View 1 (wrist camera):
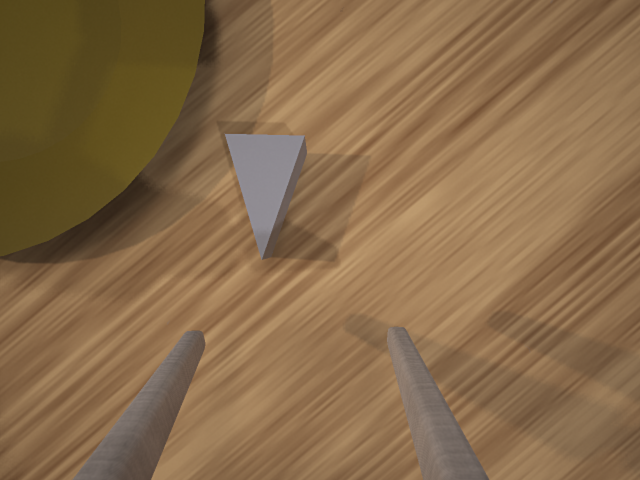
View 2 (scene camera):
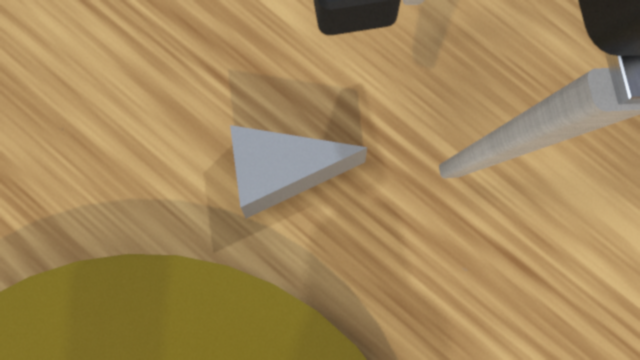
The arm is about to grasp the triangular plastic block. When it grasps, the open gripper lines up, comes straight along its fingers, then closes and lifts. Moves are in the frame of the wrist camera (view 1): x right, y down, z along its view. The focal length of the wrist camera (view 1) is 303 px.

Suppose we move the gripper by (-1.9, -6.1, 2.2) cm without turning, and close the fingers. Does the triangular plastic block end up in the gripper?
No

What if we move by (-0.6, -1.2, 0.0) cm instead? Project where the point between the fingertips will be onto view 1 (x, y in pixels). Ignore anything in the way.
(279, 306)

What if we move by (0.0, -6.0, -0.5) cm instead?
(294, 180)

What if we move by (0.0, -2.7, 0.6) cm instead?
(297, 265)

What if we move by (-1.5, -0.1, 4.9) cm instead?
(276, 306)

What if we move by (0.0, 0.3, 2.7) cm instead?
(301, 323)

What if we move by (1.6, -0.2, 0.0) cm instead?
(337, 331)

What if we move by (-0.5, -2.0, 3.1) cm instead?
(290, 276)

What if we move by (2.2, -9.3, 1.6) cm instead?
(349, 112)
